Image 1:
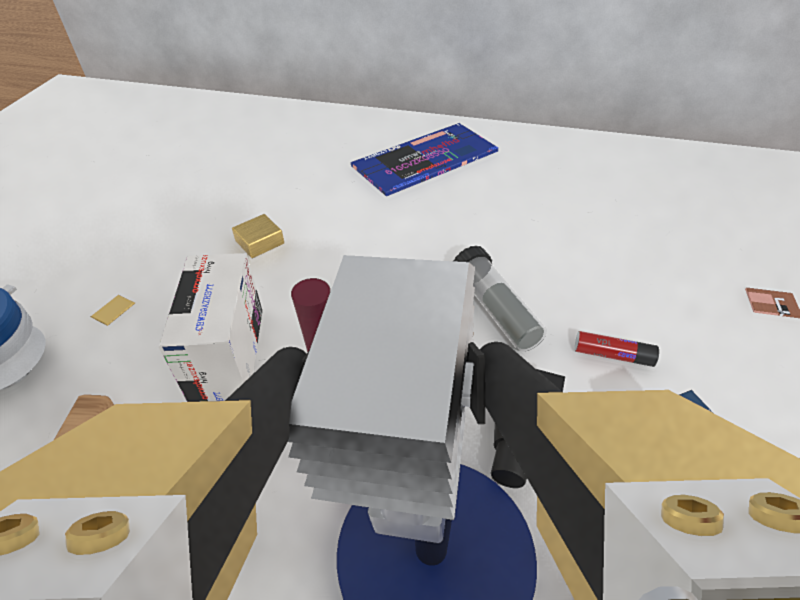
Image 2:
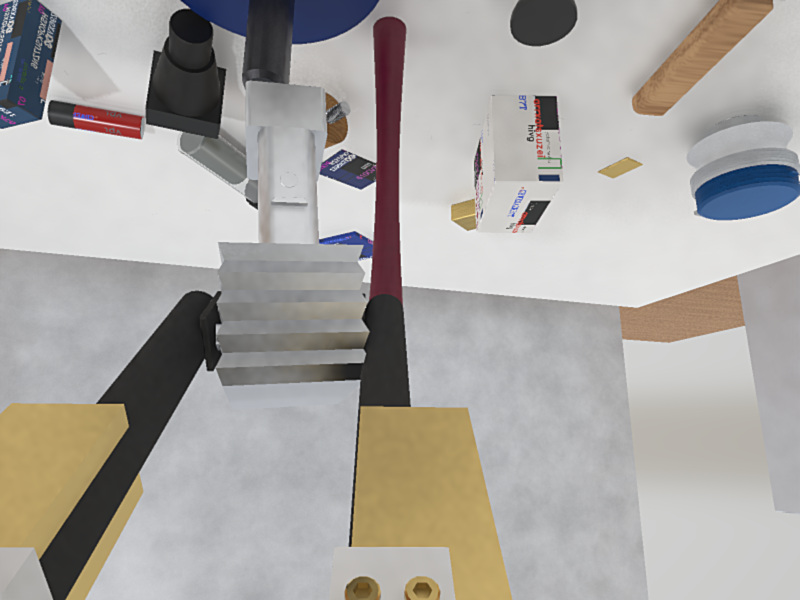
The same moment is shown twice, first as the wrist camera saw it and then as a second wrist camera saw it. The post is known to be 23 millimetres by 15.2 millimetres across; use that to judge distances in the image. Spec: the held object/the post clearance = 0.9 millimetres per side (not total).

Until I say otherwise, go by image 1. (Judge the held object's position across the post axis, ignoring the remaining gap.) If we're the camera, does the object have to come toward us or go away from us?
away from us
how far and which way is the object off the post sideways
8.0 mm left
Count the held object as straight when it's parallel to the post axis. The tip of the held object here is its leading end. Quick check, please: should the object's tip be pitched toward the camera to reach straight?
Yes
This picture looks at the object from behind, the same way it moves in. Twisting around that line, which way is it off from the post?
Clockwise.
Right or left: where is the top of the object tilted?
left
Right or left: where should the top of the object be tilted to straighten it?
right
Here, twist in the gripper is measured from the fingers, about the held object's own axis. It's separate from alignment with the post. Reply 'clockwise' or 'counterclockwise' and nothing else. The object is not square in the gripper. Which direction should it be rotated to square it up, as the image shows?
counterclockwise
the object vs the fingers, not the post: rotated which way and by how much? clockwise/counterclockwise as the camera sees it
clockwise, 12°
